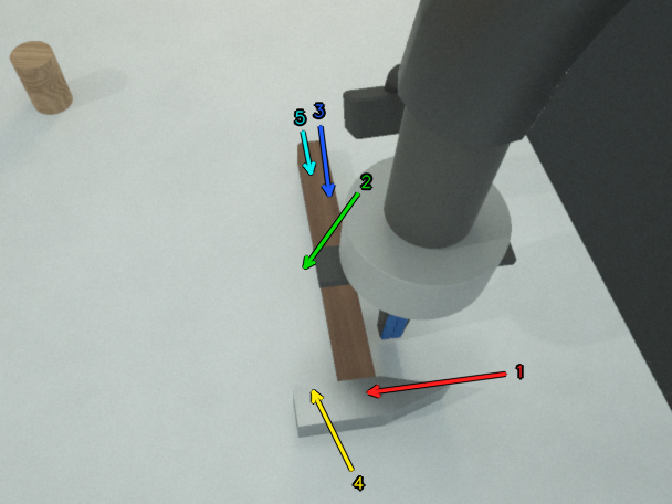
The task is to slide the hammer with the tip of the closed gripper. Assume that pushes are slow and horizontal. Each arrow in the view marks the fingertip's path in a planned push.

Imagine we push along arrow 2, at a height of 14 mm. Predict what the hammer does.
It slides, and turns counterclockwise by about 20° (seen from above).
